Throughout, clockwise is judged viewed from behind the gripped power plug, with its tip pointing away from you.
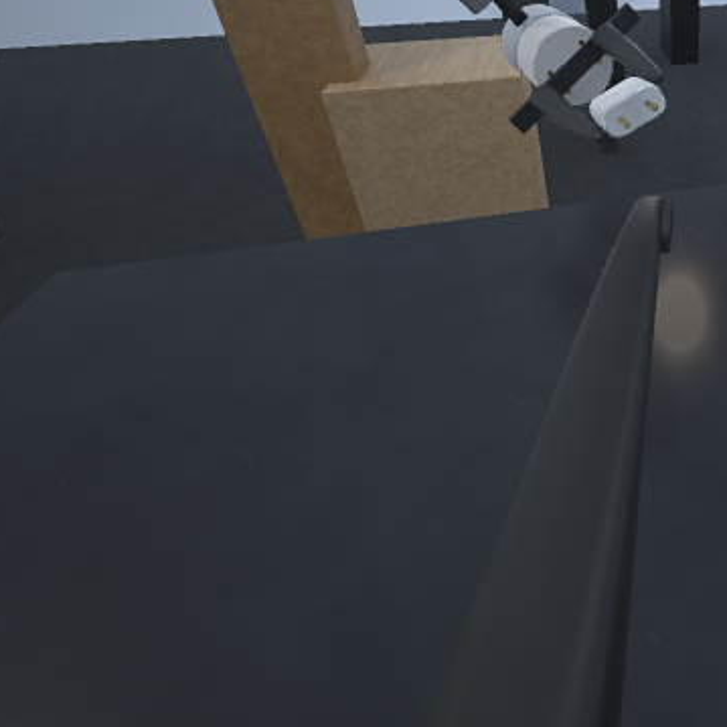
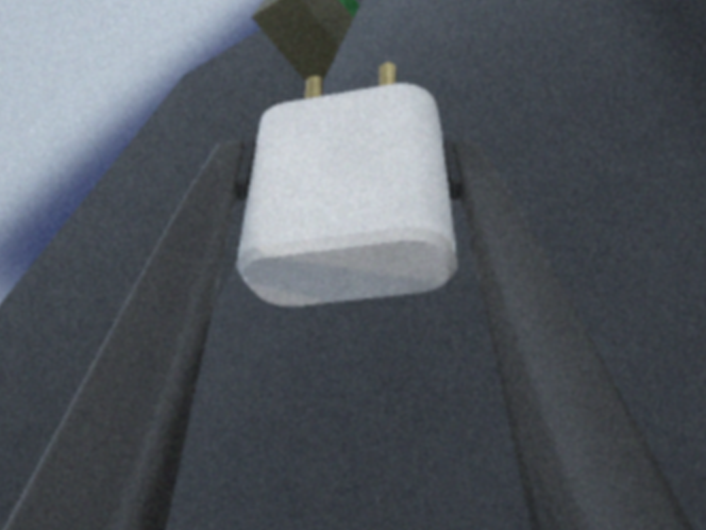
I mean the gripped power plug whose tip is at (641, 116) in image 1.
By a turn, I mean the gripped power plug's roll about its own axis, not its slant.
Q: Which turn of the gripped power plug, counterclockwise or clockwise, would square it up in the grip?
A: Clockwise

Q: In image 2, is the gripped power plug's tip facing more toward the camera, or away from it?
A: Away
